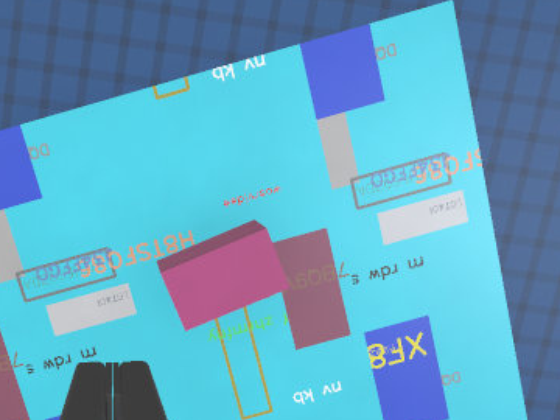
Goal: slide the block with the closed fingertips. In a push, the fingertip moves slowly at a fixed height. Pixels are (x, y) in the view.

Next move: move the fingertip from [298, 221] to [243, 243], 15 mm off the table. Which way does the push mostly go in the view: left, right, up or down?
left

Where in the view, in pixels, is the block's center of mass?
[220, 273]

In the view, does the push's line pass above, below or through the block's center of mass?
Above it

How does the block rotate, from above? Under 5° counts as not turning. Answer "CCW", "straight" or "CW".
CCW
